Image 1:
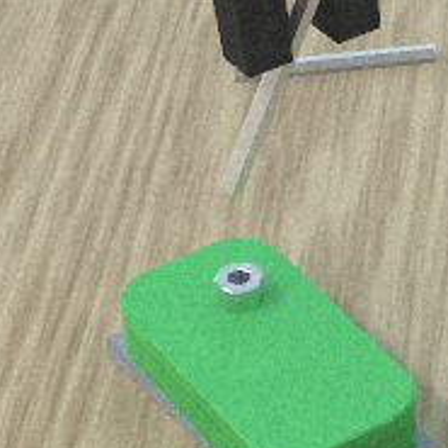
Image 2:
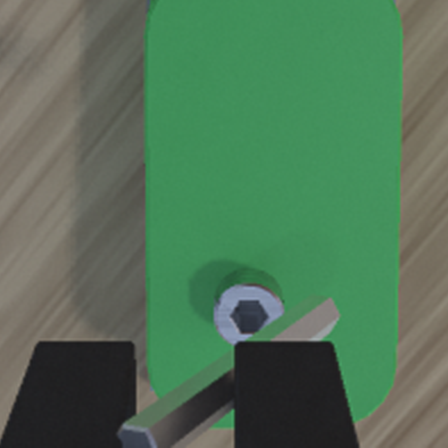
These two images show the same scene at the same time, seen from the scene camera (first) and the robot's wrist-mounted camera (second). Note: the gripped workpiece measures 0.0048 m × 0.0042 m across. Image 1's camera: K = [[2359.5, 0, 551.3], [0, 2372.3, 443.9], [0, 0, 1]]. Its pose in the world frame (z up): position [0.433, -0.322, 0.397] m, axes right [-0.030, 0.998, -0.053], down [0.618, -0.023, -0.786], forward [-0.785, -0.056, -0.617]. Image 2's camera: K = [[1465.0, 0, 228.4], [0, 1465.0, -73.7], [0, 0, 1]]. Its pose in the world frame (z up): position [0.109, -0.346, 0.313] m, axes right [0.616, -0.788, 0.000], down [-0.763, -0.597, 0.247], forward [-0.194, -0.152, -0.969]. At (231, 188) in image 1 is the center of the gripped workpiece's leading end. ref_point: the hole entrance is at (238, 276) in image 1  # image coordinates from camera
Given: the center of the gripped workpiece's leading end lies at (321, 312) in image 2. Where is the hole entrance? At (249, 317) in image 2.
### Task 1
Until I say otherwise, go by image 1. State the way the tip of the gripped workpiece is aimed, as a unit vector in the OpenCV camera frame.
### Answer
[-0.39, 0.73, 0.56]
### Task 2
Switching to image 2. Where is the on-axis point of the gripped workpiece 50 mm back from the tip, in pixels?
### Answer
(144, 443)
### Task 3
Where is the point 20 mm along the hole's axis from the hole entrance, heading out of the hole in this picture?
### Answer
(251, 381)
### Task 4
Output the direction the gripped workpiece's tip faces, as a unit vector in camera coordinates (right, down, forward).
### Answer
[0.36, 0.02, 0.93]
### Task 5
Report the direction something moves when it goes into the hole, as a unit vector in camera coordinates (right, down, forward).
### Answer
[0.00, -0.15, 0.99]
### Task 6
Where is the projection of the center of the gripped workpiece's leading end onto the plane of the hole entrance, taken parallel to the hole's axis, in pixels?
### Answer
(305, 209)
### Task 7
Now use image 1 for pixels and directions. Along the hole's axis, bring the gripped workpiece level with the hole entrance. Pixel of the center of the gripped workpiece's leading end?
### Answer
(246, 331)
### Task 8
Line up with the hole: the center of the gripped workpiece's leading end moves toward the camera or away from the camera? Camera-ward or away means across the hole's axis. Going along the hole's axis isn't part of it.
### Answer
Away
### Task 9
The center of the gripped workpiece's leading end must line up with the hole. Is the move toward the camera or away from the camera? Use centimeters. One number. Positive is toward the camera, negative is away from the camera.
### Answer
-1.81
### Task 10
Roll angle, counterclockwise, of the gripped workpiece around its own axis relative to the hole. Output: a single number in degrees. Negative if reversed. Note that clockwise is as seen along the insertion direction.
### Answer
0
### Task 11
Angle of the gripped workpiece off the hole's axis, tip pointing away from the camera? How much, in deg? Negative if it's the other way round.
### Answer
-1
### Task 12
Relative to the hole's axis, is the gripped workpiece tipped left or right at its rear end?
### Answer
Right
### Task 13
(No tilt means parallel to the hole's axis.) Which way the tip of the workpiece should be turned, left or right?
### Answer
It should be turned to the right.
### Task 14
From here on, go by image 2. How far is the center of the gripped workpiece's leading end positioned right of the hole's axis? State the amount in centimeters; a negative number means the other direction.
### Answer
0.93
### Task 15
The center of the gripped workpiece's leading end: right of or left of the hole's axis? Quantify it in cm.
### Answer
Right, 0.93 cm
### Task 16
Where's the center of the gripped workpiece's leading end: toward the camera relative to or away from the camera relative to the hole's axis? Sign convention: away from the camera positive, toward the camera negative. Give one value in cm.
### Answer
-1.55
